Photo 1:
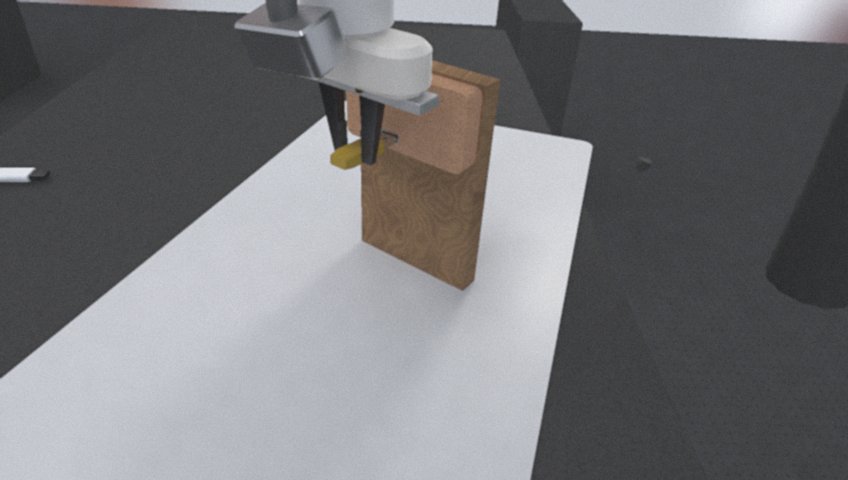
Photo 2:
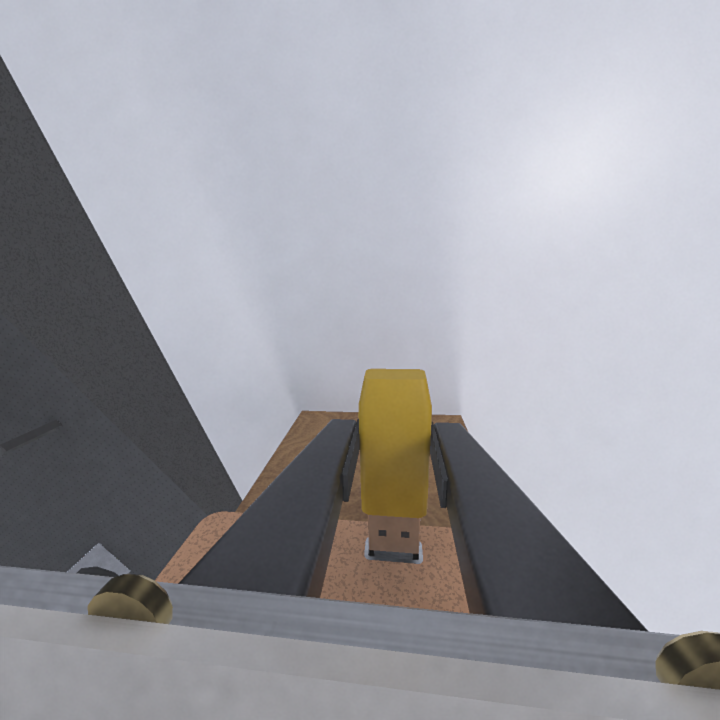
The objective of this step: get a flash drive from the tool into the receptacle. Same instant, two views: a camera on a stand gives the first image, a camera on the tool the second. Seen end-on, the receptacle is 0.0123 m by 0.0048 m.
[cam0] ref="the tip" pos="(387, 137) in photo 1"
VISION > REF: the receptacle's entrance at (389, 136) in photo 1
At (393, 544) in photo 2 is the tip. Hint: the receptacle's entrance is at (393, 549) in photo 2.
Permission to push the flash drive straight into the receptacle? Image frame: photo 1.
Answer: Yes. It's lined up and straight, so push it straight in.
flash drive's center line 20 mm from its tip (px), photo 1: (366, 148)
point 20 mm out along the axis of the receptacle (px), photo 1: (368, 147)
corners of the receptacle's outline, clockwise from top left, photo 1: (382, 130), (397, 136), (397, 143), (381, 137)
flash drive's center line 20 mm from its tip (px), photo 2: (394, 475)
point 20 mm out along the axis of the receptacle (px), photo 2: (394, 482)
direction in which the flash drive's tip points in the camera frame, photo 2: [0.03, 0.95, 0.30]
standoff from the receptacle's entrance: 1.7 mm
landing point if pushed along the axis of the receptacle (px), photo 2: (393, 549)
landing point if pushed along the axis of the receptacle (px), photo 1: (389, 136)
